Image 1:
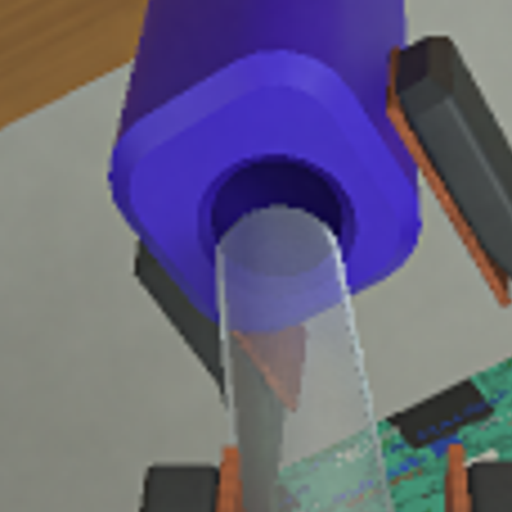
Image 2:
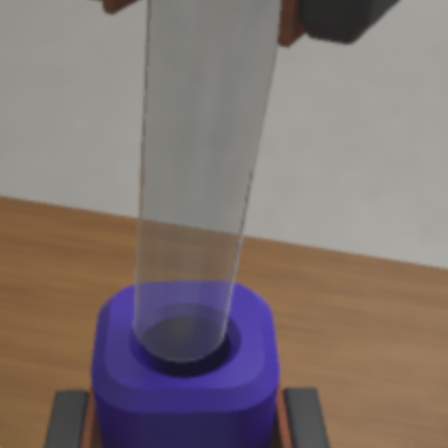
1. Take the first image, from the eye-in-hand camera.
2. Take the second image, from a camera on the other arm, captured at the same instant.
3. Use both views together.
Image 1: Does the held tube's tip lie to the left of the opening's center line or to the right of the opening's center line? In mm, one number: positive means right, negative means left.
0
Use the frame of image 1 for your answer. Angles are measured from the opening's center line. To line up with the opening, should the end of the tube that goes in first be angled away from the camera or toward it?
toward
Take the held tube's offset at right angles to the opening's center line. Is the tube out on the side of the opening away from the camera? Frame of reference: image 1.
Yes
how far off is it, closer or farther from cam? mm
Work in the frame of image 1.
farther, 2 mm
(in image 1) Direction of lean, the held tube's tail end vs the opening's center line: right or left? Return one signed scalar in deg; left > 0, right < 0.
-6
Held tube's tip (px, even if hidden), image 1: (277,258)
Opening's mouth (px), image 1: (276,227)
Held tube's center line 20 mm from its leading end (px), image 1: (295,381)
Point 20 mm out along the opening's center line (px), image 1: (268,351)
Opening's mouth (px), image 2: (185,338)
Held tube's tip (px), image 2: (178,332)
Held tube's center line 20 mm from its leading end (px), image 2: (194,198)
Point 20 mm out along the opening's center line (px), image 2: (182,207)
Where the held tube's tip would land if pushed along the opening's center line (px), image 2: (179,346)
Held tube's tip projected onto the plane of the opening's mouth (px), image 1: (278,243)
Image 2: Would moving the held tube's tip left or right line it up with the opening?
Right
